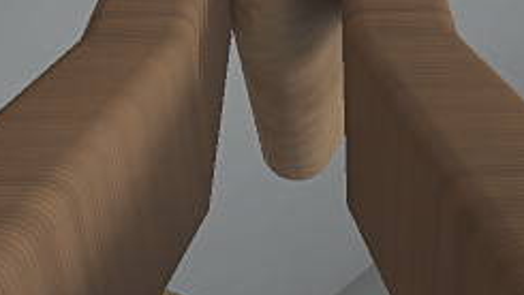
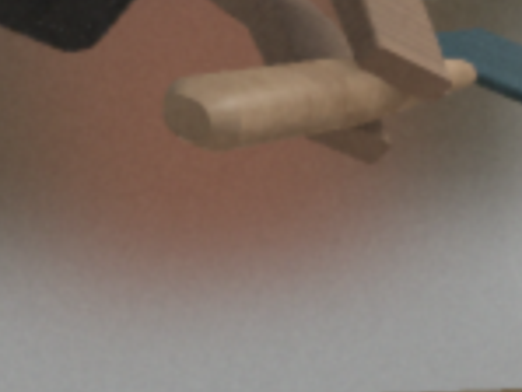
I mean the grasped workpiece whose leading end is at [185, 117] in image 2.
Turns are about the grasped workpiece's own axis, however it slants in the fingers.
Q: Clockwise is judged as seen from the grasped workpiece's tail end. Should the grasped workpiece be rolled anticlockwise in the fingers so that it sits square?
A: Yes
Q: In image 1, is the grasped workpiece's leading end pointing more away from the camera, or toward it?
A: Away
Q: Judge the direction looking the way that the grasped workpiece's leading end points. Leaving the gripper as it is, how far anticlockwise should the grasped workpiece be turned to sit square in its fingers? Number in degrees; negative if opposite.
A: 29
